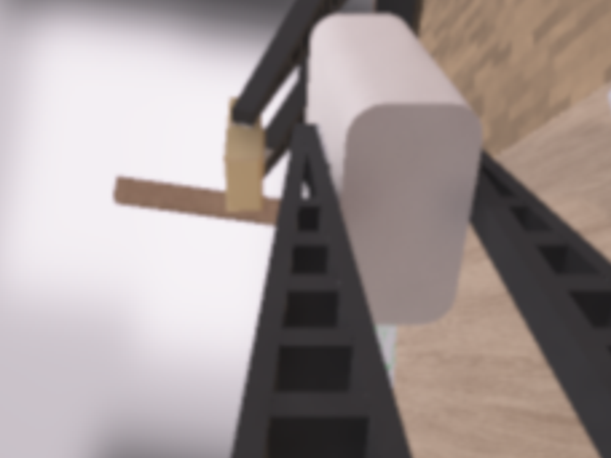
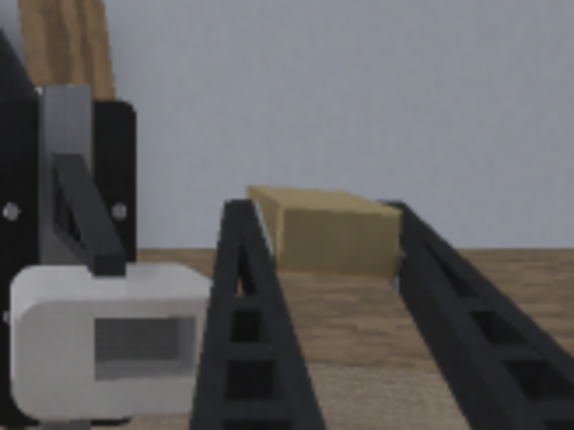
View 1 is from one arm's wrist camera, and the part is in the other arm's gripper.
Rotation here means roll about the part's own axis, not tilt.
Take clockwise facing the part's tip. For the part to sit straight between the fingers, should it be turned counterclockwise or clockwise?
Clockwise
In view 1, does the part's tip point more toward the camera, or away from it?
Toward
